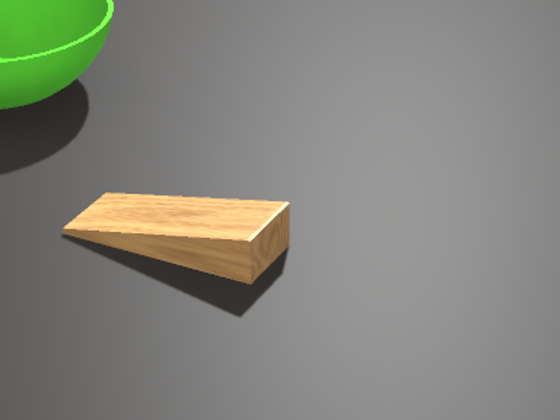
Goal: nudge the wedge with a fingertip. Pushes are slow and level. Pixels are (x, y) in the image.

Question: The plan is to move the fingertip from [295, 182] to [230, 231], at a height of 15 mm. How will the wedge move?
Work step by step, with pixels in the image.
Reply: In the image, it goes mostly left.
The center of mass is at [199, 231]. Projected to the push's height, it's at [198, 219].
The push's line passes below the center of mass.
Pushing left, below the center of mass, turns it clockwise.
Answer: It slides, and turns clockwise by about 25° (seen from above).
